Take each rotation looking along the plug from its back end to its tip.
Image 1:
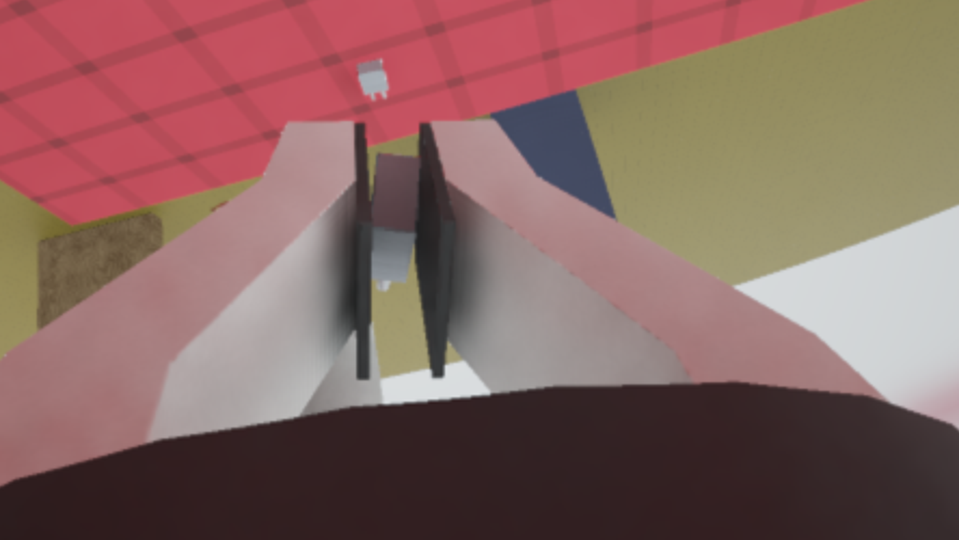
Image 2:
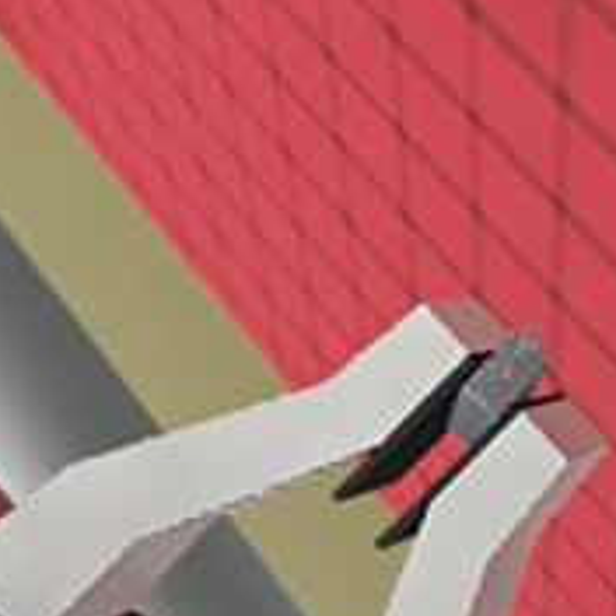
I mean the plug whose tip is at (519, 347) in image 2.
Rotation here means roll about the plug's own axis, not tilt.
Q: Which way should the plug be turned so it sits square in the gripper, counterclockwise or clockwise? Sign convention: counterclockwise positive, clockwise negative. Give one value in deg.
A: 7
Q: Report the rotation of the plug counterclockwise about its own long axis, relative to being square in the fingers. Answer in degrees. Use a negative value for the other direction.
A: -7
